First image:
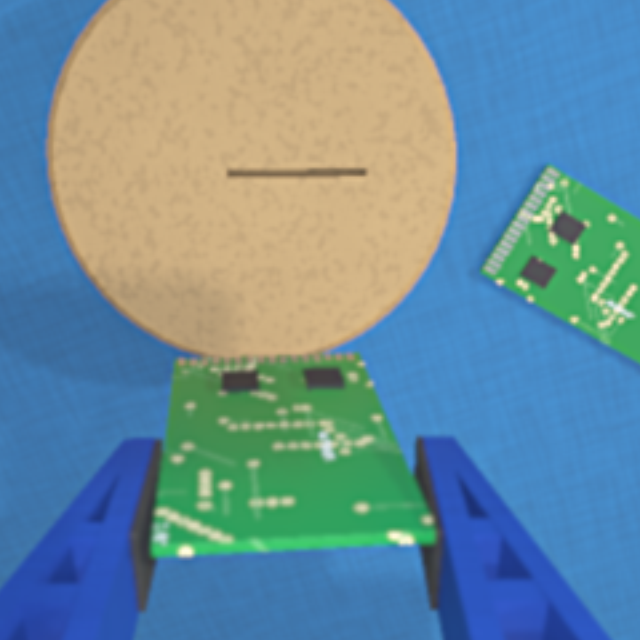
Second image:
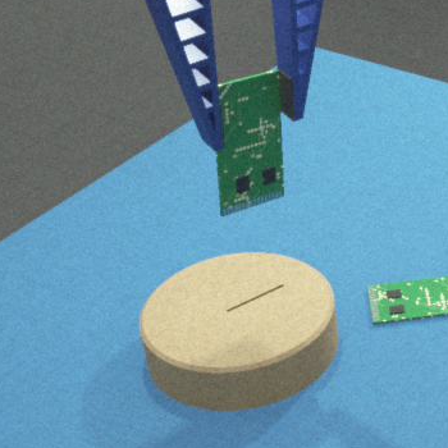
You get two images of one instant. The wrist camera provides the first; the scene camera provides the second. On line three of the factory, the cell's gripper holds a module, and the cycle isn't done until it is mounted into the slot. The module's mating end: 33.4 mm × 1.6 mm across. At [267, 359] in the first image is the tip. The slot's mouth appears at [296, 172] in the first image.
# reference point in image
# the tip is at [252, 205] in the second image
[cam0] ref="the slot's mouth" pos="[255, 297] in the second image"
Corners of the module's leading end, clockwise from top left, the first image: [174, 358], [359, 352], [359, 360], [175, 367]
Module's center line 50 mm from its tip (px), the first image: [286, 483]
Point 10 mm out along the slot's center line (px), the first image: [296, 179]
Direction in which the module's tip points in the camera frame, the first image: [-0.09, -0.39, 0.91]
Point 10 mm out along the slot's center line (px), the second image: [253, 282]
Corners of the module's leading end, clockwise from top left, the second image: [220, 215], [282, 195], [284, 196], [222, 217]
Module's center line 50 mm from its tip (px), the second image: [247, 110]
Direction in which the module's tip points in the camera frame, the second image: [-0.06, 0.85, 0.52]
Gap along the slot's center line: 71.0 mm
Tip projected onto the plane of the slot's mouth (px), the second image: [270, 322]
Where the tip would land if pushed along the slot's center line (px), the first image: [277, 265]
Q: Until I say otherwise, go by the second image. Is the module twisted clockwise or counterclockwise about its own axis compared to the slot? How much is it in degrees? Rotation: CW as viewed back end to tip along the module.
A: 0 degrees
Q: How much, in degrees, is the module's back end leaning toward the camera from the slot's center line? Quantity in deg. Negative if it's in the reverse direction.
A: -2
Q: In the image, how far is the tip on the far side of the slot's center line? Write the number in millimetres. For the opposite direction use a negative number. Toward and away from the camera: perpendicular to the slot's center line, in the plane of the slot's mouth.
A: -22.5
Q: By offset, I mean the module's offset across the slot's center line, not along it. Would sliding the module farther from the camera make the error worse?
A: No
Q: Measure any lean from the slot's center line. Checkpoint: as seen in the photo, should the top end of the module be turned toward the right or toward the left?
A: left
